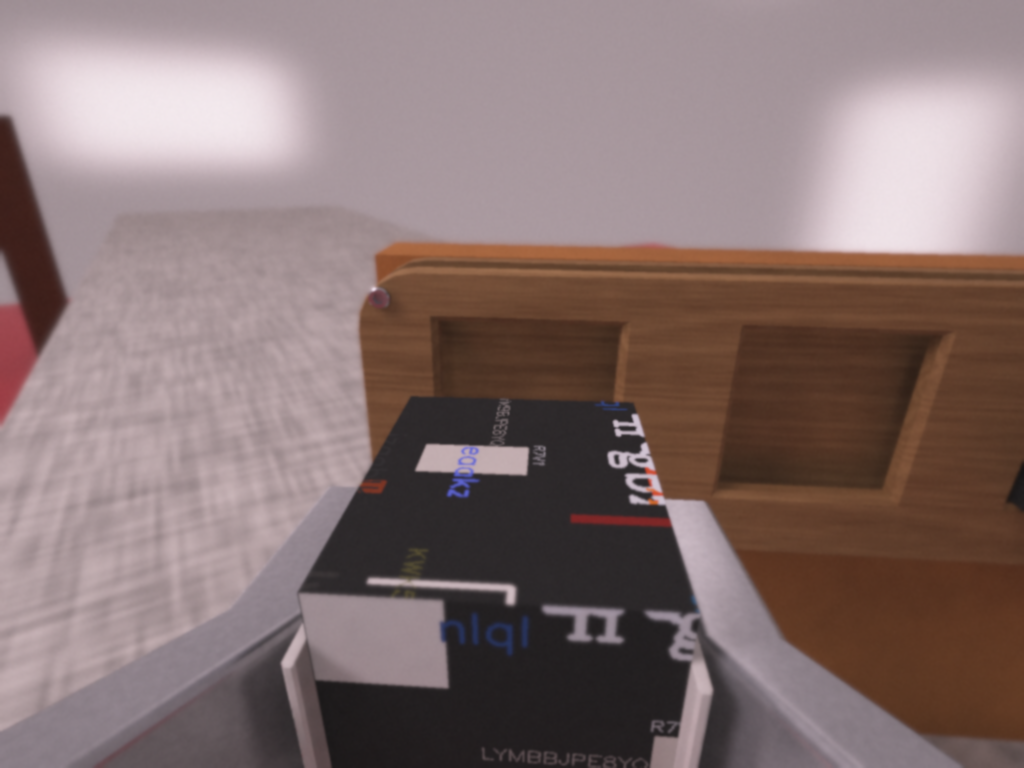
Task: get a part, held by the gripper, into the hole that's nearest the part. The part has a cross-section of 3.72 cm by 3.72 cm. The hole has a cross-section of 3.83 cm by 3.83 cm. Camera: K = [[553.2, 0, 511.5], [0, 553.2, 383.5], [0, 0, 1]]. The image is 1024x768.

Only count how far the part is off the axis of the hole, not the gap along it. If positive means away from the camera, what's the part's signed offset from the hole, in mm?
+4.5 mm
